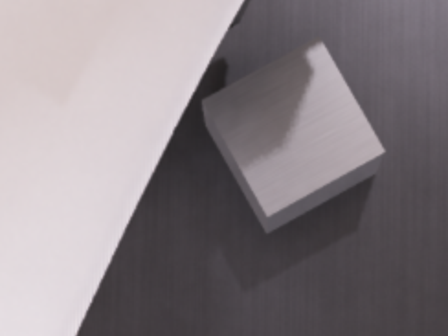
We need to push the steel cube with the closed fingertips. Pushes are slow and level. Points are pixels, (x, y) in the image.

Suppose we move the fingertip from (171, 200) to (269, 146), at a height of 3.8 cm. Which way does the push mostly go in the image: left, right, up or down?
right

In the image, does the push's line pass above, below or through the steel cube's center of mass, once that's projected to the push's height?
Through it

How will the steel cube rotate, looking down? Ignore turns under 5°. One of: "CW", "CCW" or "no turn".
no turn
